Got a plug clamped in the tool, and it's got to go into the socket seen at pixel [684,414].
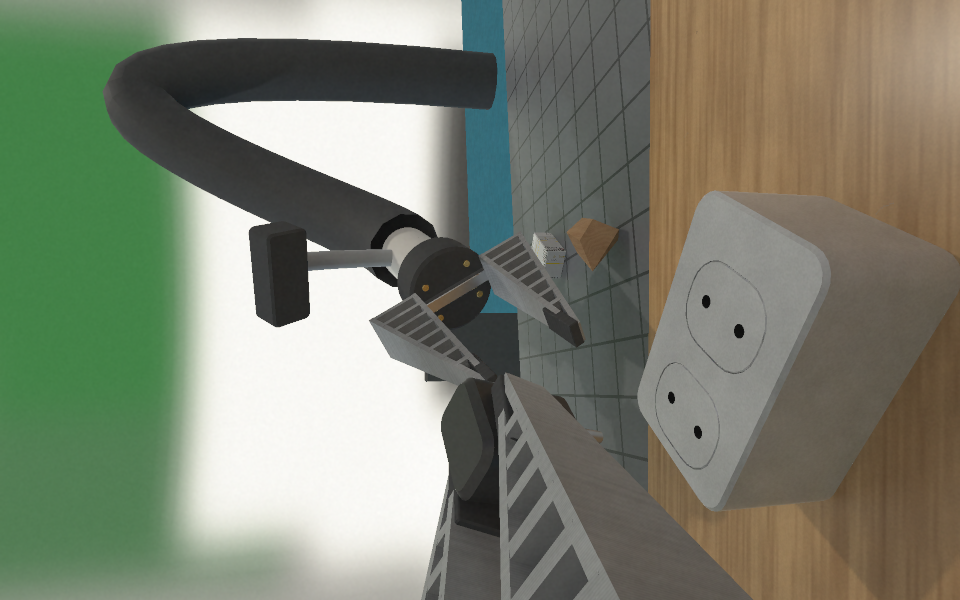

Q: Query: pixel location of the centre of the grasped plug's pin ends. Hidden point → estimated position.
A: (612, 459)

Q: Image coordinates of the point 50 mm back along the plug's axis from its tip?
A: (477, 437)

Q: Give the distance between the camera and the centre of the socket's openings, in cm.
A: 21.8 cm

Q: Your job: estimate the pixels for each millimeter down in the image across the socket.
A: 2.8

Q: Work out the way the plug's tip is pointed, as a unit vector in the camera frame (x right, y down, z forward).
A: [0.88, 0.25, 0.41]

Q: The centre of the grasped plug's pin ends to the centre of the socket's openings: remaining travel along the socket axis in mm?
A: 37.5 mm

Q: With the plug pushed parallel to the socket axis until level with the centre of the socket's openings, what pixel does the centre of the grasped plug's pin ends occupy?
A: (712, 451)

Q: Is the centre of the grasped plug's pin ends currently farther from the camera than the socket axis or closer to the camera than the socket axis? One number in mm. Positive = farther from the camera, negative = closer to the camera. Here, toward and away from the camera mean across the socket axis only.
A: -13.2

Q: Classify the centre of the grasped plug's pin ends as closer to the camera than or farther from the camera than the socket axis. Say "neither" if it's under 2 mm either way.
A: Closer

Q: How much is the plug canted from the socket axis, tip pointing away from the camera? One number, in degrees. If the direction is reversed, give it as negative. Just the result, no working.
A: 15

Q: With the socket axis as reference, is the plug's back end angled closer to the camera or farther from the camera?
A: Closer

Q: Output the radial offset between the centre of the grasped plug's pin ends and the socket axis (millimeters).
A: 18.9 mm
